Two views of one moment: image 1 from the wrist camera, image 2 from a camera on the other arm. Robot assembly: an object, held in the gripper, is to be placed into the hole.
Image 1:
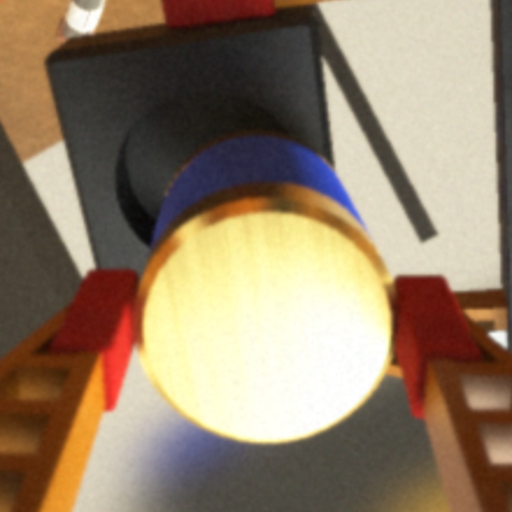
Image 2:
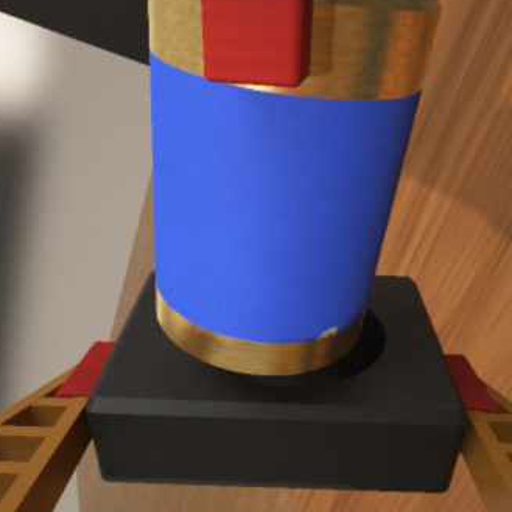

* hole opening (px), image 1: (209, 185)
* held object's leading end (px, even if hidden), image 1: (255, 220)
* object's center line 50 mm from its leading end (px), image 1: (263, 295)
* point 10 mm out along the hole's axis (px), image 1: (206, 198)
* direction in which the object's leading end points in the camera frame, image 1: [-0.03, -0.30, 0.95]
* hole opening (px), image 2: (290, 328)
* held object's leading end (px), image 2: (259, 315)
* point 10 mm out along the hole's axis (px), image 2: (292, 294)
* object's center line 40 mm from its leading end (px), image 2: (280, 138)
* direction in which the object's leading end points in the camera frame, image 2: [-0.12, 0.78, 0.61]
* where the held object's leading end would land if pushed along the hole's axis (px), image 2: (259, 351)
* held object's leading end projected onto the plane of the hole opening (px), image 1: (256, 206)
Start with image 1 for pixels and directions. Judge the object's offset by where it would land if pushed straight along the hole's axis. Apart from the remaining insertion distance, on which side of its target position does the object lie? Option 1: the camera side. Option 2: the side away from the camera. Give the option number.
2
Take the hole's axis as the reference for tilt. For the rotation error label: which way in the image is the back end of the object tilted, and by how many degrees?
Right, 2°
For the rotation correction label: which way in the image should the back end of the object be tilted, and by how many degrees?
Left, 2°
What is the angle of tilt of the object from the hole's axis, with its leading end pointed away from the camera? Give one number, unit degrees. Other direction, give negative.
6
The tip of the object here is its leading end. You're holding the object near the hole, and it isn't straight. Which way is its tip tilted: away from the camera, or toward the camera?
away
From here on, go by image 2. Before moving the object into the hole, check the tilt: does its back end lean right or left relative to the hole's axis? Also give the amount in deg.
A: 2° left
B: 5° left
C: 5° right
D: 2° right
C
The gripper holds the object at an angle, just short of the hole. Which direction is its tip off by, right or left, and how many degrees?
Left, 5 degrees
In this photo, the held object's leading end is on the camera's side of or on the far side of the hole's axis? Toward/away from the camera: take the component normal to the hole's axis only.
camera's side
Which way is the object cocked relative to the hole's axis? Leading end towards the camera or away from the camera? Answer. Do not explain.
away
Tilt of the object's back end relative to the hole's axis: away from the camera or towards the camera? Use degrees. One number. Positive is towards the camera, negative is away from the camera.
4
